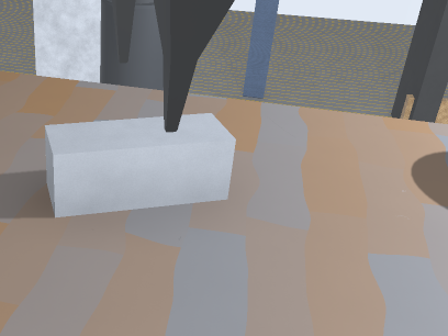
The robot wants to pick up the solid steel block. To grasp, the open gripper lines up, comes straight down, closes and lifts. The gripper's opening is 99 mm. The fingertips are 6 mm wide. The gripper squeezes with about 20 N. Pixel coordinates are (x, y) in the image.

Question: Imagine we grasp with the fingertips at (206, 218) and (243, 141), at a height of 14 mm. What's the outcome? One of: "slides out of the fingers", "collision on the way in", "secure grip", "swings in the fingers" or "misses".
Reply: slides out of the fingers
